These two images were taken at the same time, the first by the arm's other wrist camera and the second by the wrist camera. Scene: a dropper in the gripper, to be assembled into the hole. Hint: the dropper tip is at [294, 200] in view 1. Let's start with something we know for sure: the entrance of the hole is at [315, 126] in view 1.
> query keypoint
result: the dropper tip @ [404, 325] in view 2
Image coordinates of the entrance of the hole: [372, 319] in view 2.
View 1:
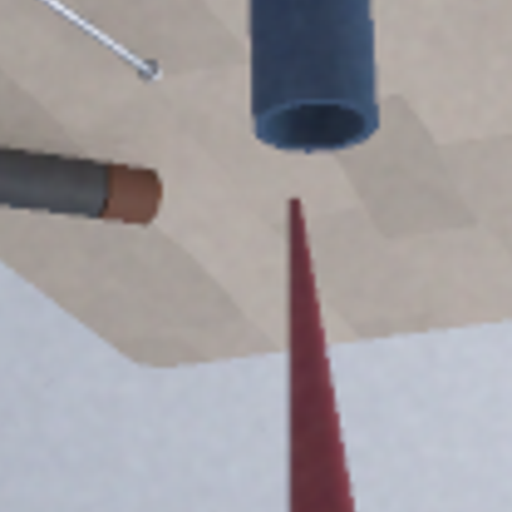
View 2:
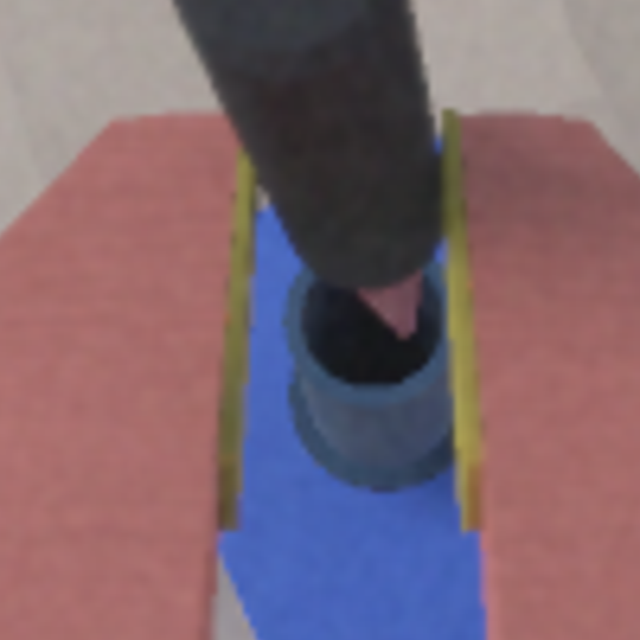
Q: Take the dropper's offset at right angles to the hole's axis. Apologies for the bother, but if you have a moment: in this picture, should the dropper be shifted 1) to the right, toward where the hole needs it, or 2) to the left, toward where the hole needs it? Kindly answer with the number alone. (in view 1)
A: 1
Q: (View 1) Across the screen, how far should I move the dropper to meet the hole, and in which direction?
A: 3 mm to the right
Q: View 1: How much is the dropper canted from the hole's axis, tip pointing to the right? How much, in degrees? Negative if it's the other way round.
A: -3
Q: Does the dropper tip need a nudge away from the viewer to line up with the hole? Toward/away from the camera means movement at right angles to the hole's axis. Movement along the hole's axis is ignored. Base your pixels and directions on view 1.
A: Yes
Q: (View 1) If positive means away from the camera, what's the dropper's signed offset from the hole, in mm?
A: -3 mm
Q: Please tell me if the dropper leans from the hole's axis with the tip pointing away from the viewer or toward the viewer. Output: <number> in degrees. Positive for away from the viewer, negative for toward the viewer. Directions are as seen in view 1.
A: 0
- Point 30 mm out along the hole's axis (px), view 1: [326, 372]
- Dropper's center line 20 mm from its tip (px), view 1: [309, 368]
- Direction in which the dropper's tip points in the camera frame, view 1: [-0.09, -0.96, 0.26]
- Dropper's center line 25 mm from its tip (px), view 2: [382, 260]
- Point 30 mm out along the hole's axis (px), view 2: [360, 240]
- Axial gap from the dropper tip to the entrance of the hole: 10 mm
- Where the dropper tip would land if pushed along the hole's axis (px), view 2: [406, 348]
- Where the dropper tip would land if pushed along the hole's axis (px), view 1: [290, 118]
